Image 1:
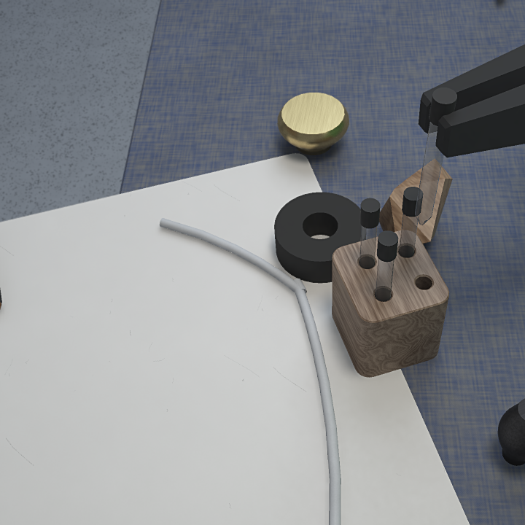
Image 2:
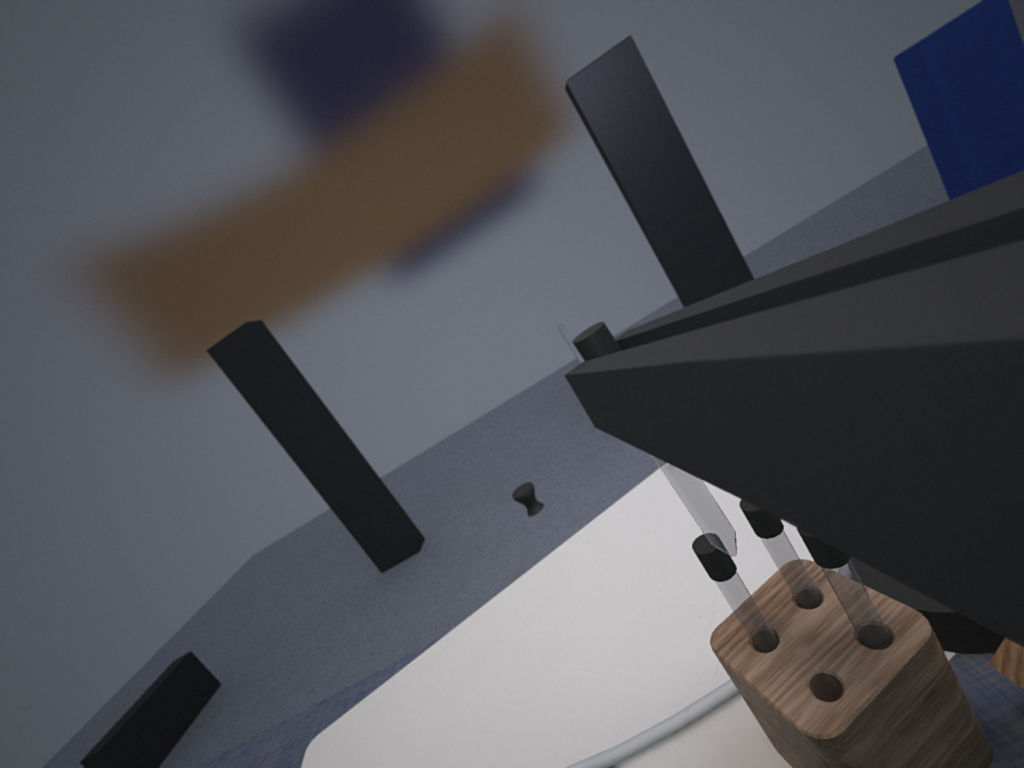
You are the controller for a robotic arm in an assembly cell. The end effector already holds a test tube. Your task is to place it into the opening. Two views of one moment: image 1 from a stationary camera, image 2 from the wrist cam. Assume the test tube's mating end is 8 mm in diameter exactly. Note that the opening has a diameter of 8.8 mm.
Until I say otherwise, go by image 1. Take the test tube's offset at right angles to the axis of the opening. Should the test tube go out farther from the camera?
Yes
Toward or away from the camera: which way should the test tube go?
Away from the camera
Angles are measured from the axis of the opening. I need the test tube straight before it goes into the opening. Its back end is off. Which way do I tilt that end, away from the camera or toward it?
Away from the camera.
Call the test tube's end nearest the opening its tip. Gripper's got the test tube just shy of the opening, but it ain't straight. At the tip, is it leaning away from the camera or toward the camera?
Away
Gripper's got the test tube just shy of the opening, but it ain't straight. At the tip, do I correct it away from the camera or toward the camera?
Toward
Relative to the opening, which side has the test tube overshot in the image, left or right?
Left
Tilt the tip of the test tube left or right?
Right
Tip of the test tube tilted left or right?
Left
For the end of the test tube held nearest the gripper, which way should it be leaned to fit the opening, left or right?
left
